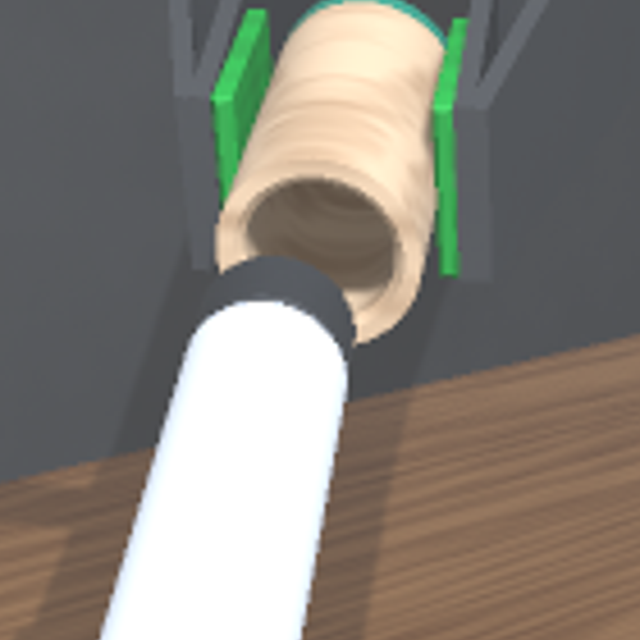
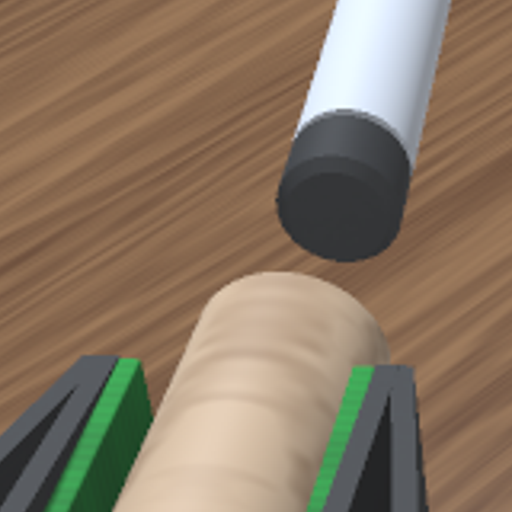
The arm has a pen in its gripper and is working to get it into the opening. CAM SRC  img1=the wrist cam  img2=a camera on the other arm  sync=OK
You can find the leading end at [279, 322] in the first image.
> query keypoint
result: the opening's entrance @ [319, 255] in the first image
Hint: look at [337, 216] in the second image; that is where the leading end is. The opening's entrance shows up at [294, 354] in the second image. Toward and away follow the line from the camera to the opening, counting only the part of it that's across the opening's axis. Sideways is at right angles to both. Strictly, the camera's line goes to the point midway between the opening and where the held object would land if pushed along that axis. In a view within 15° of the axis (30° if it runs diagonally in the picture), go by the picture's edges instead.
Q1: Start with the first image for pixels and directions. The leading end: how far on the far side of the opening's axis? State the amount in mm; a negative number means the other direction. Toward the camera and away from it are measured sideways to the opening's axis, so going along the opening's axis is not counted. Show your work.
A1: The first image: leading end at [279, 322], opening at [319, 255]
The second image: leading end at [337, 216], opening at [294, 354]
Let g be the gap along the axis, d the offset away from the first image's camera, and s the offset to the right in the first image
s ≈ -1.3 mm
In the first image it looks 5.2 mm out along the axis: 0.45 g + 0.89 d + 0.01 s = 5.2
In the second image it looks 12.0 mm out along the axis: 0.61 g - 0.59 d - 0.53 s = 12.0
Solving: g = 16.3 mm, d = -2.4 mm
Answer: -2.4
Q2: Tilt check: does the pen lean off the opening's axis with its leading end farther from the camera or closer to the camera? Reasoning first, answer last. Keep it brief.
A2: Leading end at [279, 322]
30 mm back along its center line: [228, 532]
If it were straight, that would be at [208, 549]
The difference has a component of 21.1 px closer to the camera
At about 14.14 px/mm, that's 21.1 / 14.14 = 1.5 mm
Its tail end leans asin(1.5 / 30) = 3° that way, so its leading end points farther from the camera
Answer: Farther
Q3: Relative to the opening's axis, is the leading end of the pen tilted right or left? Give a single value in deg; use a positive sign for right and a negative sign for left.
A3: -2
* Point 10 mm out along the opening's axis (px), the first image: [301, 316]
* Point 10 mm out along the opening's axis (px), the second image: [320, 284]
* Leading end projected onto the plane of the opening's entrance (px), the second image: [296, 326]
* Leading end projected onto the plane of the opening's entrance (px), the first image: [310, 221]
